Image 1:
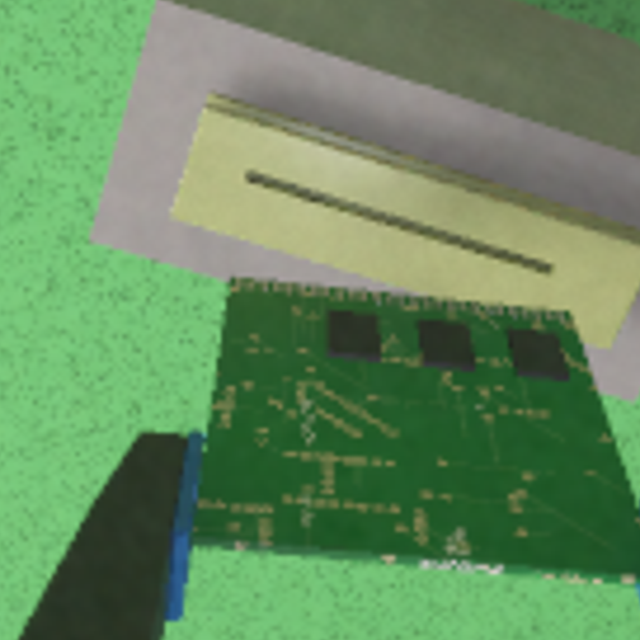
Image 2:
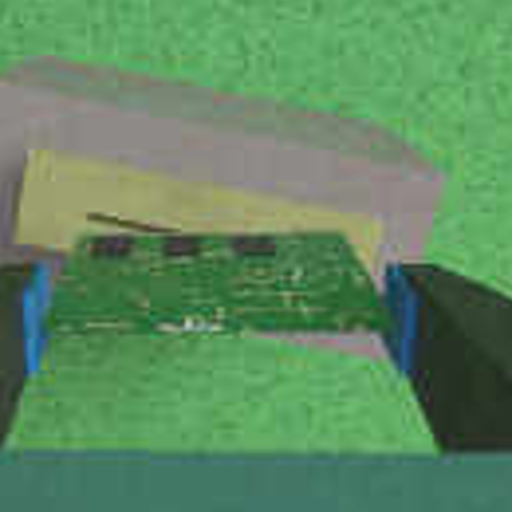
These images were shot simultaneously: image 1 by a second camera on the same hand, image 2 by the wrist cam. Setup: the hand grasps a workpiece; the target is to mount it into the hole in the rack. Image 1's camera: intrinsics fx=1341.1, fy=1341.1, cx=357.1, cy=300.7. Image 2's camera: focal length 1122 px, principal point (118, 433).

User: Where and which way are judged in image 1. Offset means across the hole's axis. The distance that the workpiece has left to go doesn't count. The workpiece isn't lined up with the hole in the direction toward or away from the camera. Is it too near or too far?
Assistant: Too far
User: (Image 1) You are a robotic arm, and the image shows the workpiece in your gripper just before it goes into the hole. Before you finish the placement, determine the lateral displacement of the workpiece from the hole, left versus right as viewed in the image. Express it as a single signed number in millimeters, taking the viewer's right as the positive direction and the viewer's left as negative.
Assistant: -2 mm
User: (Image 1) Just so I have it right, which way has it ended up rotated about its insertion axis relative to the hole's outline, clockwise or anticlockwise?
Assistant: Anticlockwise
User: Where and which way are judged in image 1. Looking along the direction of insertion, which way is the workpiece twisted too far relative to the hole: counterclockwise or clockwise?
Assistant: counterclockwise
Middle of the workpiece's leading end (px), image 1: (401, 298)
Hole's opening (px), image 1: (403, 224)
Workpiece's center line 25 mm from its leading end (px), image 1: (409, 376)
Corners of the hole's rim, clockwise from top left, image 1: (249, 170), (554, 265), (550, 275), (246, 181)
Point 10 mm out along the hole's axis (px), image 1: (406, 248)
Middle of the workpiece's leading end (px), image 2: (211, 235)
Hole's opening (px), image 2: (207, 241)
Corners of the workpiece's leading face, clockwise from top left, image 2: (84, 231), (339, 231), (339, 238), (84, 239)
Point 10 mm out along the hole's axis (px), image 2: (208, 251)
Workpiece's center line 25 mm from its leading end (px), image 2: (212, 263)
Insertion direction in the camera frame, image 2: [0.06, -0.38, 0.92]
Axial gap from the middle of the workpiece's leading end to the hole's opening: 18 mm
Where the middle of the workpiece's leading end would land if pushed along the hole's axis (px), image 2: (210, 218)
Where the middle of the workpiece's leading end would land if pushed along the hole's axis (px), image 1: (396, 251)
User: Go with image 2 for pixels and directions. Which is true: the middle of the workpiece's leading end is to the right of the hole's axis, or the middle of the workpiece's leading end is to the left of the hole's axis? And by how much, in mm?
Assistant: 0 mm
